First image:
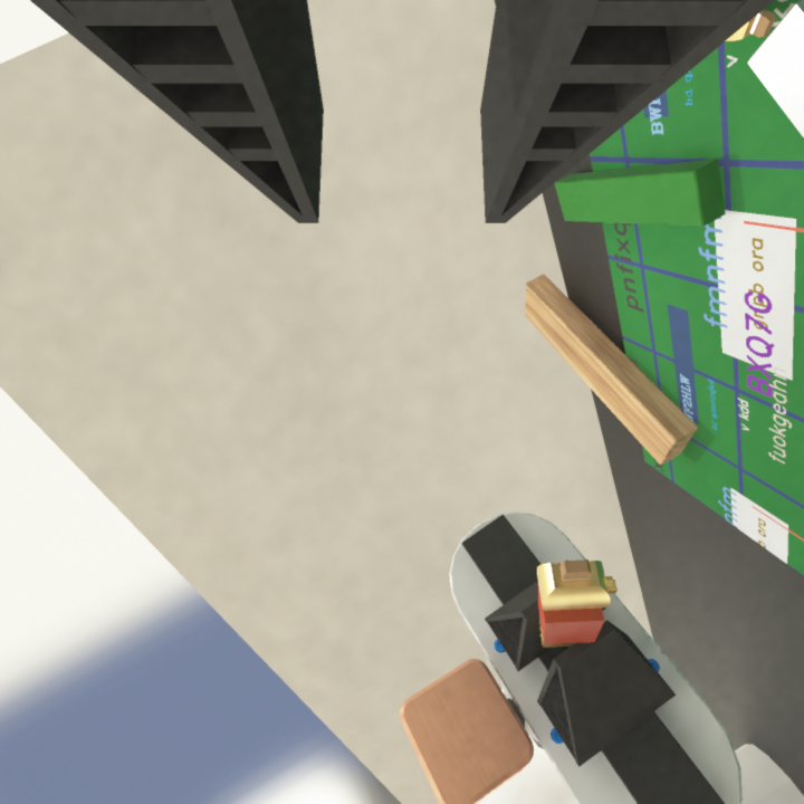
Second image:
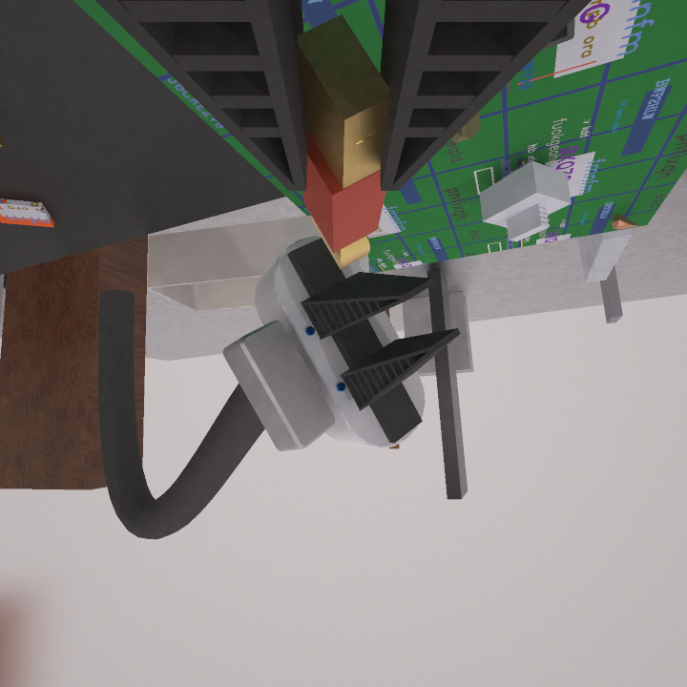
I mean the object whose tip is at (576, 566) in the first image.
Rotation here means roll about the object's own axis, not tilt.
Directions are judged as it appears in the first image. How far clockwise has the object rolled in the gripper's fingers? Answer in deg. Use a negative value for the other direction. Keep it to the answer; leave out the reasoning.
29

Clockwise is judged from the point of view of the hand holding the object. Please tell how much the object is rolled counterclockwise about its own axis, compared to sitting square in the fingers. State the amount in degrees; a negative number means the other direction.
29

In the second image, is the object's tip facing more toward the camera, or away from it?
Away

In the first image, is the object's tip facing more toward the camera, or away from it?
Toward
